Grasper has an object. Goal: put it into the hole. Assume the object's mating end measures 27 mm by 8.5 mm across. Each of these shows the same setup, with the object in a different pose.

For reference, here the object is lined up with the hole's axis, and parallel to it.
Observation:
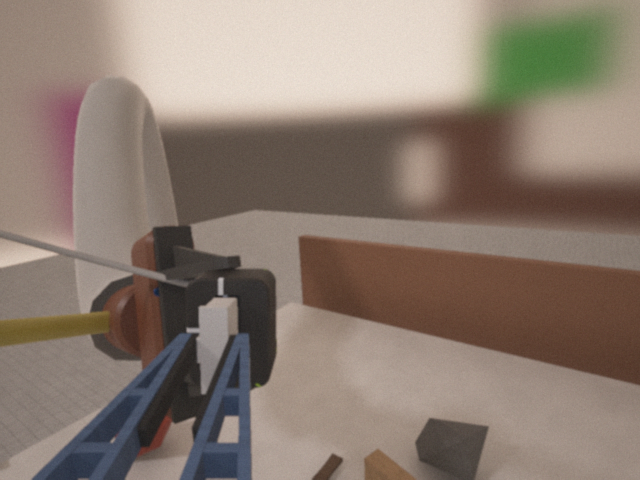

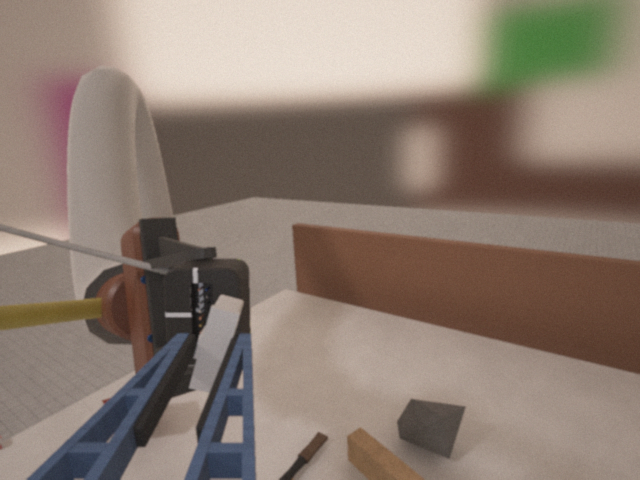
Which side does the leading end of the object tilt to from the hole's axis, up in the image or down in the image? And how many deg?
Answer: 2.0° up
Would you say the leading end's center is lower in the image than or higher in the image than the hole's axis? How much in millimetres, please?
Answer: 0.1 mm higher
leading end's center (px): [222, 331]
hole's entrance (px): [202, 316]
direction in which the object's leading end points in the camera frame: [-0.07, -0.17, 0.98]

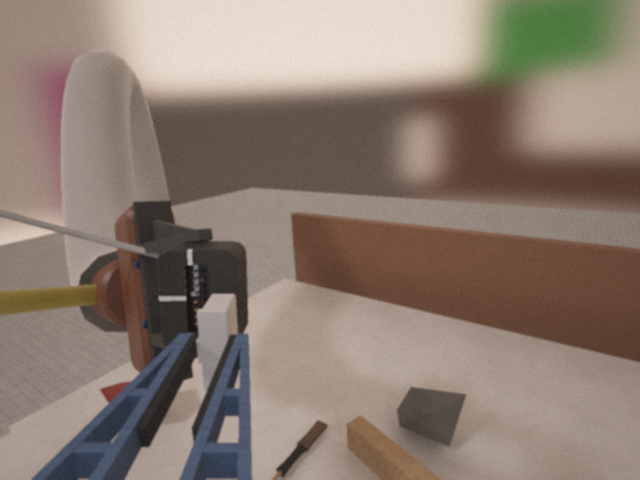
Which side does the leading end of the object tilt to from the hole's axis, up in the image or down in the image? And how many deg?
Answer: 6.3° up
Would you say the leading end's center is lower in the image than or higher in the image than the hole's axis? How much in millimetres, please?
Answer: 6.8 mm lower
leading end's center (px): [225, 328]
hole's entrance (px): [197, 299]
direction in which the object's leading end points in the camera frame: [-0.01, -0.26, 0.96]
